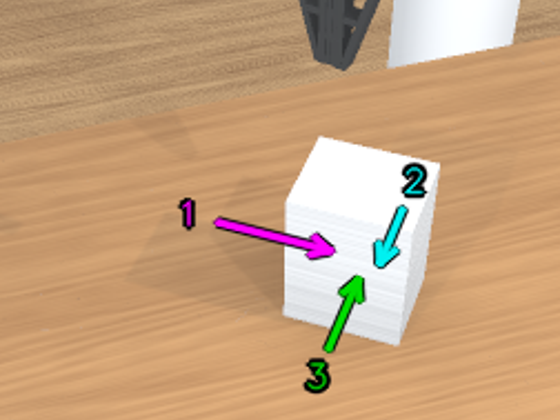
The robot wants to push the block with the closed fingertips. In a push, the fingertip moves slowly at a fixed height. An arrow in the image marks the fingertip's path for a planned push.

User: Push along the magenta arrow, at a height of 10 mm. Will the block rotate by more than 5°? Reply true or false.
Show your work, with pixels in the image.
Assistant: The push goes from (218, 222) to (329, 250).
In the image, it goes mostly right.
The center of mass is at (359, 242). Projected to the push's height, it's at (356, 282).
The push's line passes above the center of mass.
Pushing right, above the center of mass, turns it clockwise.
Answer: true
